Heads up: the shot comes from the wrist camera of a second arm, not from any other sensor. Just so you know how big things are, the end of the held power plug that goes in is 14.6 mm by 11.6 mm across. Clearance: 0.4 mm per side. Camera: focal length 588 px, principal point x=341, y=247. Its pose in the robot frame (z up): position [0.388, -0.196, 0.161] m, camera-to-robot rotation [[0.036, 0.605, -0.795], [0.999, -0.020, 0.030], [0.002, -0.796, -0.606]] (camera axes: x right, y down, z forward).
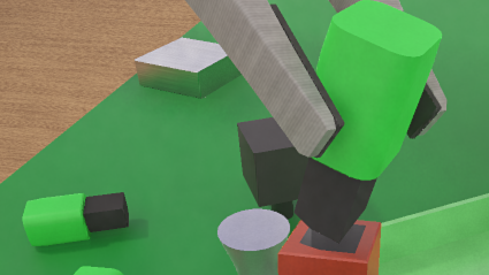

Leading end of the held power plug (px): x=328, y=213
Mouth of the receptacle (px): x=332, y=235
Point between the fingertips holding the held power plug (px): x=381, y=132
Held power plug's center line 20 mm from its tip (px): x=354, y=134
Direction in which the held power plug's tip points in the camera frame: [-0.26, 0.72, 0.64]
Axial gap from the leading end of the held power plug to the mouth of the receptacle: 6 mm
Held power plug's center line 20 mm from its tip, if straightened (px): x=330, y=120
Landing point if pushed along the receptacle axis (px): x=328, y=238
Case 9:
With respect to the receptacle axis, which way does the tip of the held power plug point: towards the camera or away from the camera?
Away
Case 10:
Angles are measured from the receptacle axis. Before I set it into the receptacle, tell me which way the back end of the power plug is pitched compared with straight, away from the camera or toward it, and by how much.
Toward the camera by 16.8°
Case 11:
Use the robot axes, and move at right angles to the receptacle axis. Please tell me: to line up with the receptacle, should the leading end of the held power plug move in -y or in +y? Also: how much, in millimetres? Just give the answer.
1 mm +y
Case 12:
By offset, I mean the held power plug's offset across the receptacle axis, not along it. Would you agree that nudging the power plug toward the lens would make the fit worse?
Yes
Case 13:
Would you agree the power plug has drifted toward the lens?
Yes
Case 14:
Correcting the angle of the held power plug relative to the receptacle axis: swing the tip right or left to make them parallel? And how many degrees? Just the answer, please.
13.6° right
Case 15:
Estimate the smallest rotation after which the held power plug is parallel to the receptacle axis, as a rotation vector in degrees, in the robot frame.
[13, -17, 3]
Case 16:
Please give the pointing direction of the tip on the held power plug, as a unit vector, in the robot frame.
[-0.08, -0.26, -0.96]
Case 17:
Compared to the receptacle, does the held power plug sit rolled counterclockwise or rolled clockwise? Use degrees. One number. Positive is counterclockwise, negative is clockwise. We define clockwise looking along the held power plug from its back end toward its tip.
-11.1
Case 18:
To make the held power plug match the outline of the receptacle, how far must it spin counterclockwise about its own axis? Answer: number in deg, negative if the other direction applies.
11.1
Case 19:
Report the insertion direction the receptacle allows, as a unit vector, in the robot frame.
[0.21, -0.03, -0.98]
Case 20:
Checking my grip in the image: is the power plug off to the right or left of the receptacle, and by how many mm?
Left, 1 mm
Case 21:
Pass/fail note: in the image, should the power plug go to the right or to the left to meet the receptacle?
To the right
